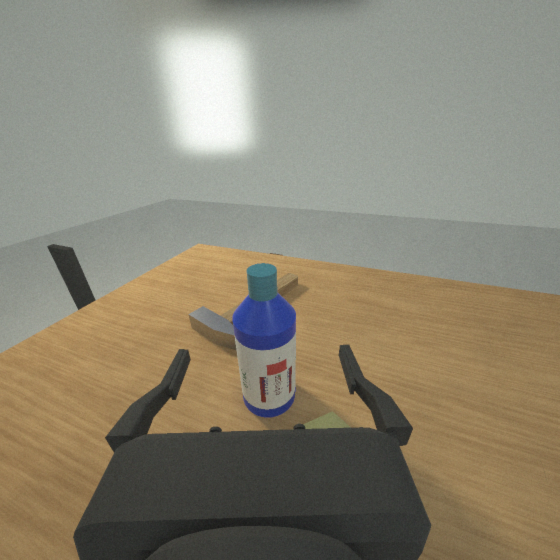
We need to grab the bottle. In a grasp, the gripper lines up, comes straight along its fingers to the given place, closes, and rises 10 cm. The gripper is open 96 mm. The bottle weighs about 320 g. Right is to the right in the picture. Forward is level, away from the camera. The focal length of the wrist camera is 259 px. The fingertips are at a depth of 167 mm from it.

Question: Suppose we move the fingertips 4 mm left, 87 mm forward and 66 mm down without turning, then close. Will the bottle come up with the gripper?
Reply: Yes.

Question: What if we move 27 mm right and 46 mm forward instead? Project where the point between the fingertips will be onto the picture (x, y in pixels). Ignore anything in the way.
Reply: [301, 309]

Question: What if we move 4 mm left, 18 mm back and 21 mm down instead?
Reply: [258, 399]

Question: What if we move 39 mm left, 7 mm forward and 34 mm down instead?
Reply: [214, 379]

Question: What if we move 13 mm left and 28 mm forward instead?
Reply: [248, 325]

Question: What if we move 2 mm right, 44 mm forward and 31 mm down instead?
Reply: [271, 341]

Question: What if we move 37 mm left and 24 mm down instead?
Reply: [213, 378]

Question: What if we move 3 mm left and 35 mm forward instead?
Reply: [263, 318]

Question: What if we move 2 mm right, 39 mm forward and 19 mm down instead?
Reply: [270, 334]
